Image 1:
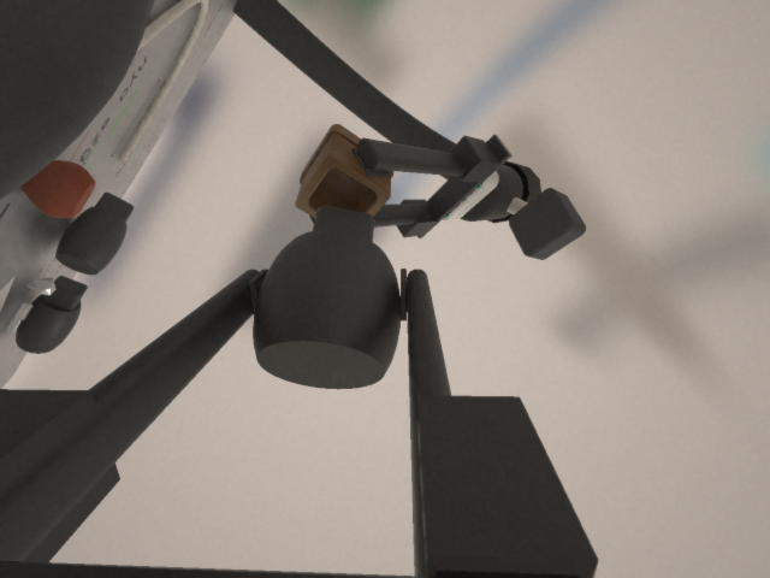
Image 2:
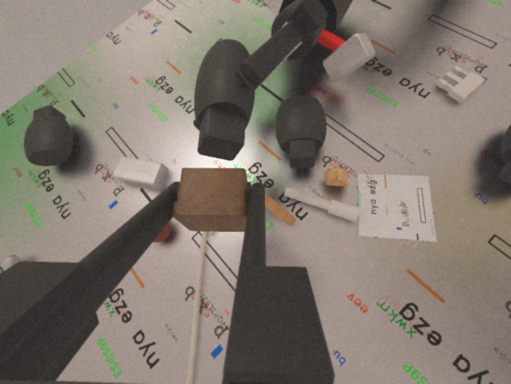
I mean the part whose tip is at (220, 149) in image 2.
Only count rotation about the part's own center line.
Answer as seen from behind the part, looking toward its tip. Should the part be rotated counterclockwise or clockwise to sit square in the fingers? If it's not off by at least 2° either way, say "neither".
counterclockwise
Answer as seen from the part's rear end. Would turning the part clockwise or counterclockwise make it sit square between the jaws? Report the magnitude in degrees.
counterclockwise, 14°
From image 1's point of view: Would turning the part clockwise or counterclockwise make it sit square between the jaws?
counterclockwise
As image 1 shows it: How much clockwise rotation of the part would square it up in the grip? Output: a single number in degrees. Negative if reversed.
-14
